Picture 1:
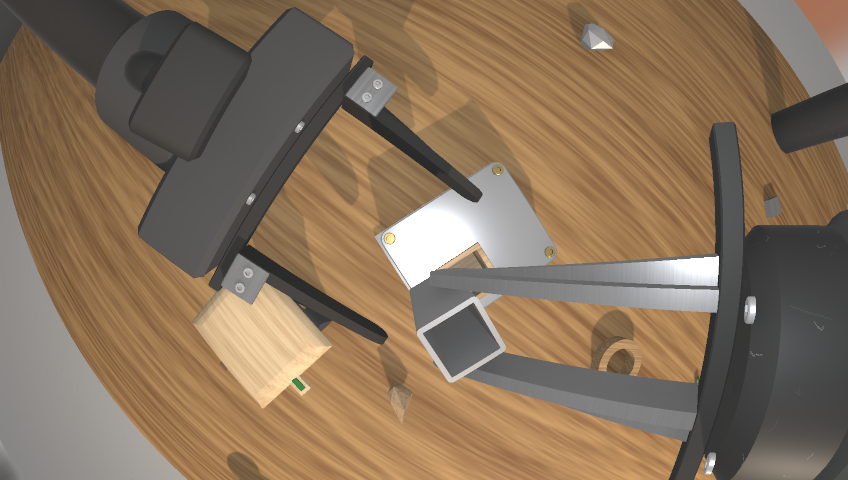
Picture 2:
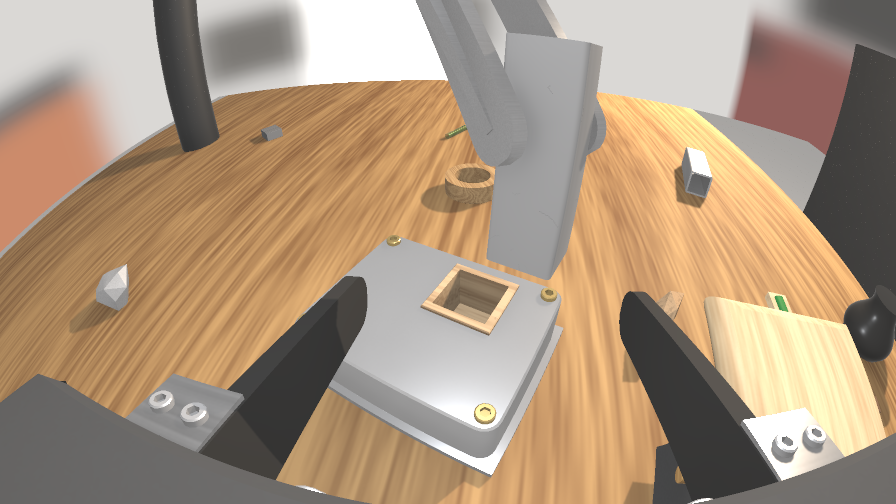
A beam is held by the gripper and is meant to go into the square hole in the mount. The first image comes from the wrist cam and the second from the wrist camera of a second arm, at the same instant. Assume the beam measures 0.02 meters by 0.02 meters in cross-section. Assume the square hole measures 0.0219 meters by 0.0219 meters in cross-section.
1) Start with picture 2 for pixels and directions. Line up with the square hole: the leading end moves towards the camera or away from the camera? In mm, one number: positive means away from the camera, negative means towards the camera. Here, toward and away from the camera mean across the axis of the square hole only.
12
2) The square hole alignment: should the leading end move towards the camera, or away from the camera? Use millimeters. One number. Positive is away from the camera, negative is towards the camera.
12
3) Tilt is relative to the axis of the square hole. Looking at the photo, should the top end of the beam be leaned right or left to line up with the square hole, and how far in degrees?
Left, 2°
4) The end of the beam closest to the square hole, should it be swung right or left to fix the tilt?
It should be swung right.
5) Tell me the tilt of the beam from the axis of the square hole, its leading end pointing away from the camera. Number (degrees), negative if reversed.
-6
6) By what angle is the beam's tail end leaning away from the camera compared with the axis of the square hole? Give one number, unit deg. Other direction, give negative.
6
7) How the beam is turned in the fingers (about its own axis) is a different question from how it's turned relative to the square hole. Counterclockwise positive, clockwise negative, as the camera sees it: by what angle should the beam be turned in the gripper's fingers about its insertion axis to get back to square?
-29°
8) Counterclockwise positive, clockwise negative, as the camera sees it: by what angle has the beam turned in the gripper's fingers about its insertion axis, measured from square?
29°
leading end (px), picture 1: [437, 296]
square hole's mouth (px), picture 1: [470, 276]
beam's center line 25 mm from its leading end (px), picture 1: [445, 309]
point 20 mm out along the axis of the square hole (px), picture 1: [476, 278]
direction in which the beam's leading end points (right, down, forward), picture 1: [-0.08, -0.04, 1.00]
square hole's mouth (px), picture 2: [471, 294]
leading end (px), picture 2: [528, 253]
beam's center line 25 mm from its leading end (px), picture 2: [541, 176]
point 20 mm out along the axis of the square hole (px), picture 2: [473, 253]
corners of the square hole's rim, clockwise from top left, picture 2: [460, 269], [509, 286], [485, 324], [432, 302]
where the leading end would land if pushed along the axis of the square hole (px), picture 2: [517, 322]
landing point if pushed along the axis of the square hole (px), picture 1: [434, 290]
